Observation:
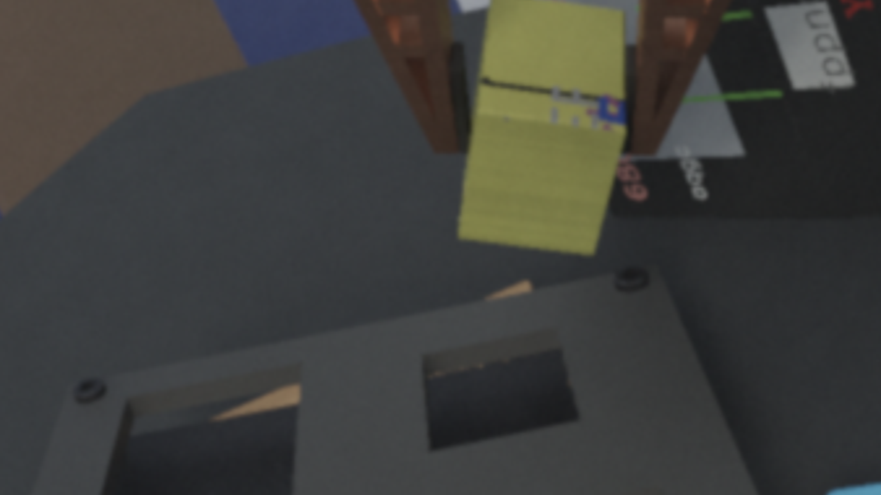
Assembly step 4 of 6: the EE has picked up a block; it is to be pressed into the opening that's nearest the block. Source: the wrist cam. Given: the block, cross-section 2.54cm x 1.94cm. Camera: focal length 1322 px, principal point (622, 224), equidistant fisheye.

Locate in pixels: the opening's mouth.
(496, 385)
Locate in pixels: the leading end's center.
(529, 183)
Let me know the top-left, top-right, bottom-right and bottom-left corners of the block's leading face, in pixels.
(471, 117), (594, 133), (592, 256), (458, 239)
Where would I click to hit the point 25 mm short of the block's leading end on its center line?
(555, 57)
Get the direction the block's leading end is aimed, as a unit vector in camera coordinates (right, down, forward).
[-0.19, 0.67, 0.72]
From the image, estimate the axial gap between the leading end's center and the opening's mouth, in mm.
35.6 mm
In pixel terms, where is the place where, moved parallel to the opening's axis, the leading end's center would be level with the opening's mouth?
(568, 383)
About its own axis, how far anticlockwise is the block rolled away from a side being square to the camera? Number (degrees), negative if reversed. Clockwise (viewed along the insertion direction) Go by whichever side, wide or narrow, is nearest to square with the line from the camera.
5
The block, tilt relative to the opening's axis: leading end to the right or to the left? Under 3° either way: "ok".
Left
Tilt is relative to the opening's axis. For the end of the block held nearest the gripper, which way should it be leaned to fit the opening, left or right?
left
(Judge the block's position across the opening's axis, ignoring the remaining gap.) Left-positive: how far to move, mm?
11.5 mm
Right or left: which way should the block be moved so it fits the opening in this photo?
left
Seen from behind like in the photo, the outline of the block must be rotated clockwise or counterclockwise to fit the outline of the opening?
counterclockwise
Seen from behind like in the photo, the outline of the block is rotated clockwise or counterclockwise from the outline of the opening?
clockwise
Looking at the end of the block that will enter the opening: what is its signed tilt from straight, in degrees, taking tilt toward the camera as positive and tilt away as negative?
-25°
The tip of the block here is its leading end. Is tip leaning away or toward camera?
away
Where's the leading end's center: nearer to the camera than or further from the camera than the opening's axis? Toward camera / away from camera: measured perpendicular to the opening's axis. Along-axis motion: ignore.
Nearer
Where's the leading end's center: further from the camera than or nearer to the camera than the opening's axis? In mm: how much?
Nearer, 3.7 mm
